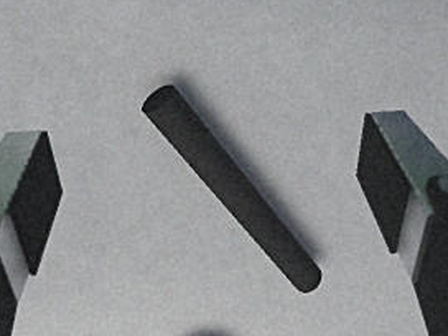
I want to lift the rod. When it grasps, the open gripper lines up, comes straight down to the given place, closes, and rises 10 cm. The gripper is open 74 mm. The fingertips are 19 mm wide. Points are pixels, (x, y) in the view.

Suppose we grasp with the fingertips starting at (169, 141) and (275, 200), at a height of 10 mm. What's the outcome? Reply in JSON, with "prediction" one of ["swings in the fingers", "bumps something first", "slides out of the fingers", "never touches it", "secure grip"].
{"prediction": "bumps something first"}
